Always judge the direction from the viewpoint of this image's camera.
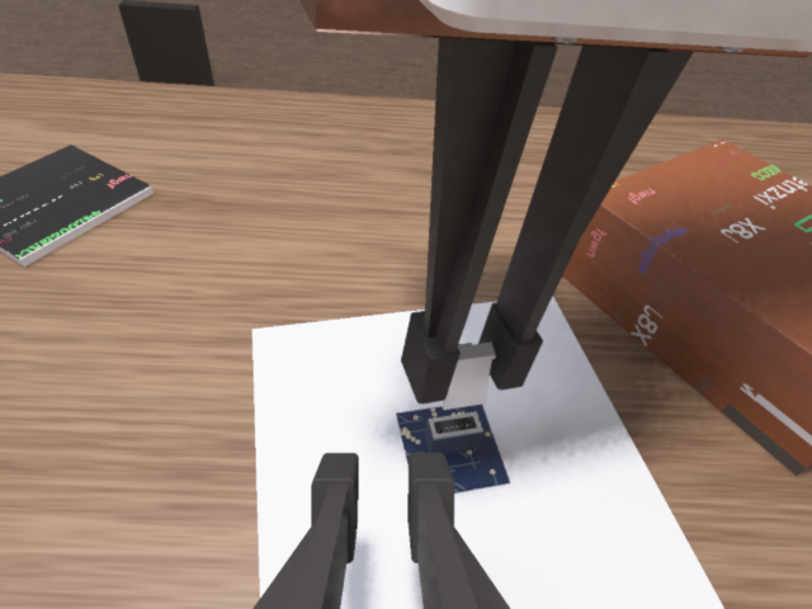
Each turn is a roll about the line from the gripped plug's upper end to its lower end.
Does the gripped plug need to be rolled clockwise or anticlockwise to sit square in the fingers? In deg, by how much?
anticlockwise, 8.7°
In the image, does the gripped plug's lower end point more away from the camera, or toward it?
away
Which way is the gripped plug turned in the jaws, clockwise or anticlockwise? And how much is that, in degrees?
clockwise, 8.7°
